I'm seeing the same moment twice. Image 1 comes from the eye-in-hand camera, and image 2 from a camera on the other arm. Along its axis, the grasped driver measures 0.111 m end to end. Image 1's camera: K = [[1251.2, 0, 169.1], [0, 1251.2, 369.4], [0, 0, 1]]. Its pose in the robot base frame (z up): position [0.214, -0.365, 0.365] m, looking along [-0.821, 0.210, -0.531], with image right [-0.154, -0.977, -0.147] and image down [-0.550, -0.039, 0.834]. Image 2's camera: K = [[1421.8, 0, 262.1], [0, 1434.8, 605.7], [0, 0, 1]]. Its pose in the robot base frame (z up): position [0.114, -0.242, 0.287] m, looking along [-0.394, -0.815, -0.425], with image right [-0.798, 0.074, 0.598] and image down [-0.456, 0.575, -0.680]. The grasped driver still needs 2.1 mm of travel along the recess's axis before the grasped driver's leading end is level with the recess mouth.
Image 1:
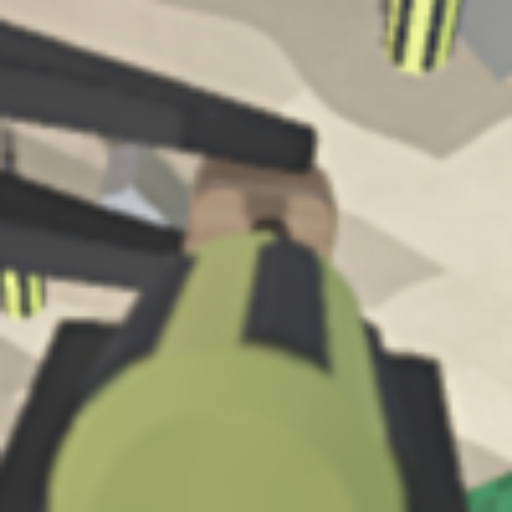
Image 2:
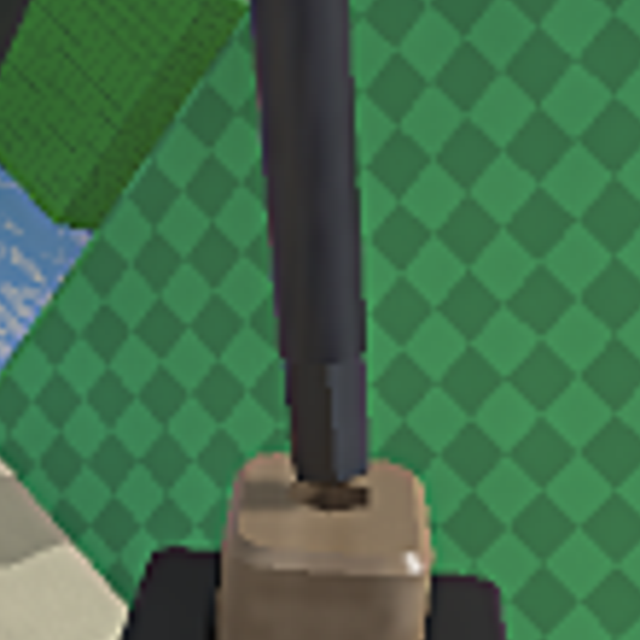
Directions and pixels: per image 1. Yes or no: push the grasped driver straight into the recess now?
No. Swing the grasped driver's back end 2° to the right and 9° away from the viewer, pivoting on its tip. Twist it 9° clockwise, as seen from its back end. Then slide it straight in.
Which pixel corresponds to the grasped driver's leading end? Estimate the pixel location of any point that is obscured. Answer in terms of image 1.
(268, 242)
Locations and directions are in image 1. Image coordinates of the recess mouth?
(269, 238)
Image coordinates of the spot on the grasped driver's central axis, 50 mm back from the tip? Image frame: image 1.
(256, 319)
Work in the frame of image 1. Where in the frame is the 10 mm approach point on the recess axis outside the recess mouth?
(271, 260)
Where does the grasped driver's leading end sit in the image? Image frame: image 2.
(330, 470)
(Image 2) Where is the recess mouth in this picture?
(329, 494)
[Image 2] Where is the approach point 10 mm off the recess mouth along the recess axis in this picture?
(340, 372)
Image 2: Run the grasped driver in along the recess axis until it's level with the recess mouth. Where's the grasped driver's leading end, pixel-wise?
(328, 495)
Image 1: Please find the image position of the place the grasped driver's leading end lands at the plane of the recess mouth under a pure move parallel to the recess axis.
(268, 238)
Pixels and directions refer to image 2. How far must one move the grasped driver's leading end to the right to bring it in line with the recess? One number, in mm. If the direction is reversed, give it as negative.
+0.1
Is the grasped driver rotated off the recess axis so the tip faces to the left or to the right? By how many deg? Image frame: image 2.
Right, 8°
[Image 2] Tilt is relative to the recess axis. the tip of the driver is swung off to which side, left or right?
right
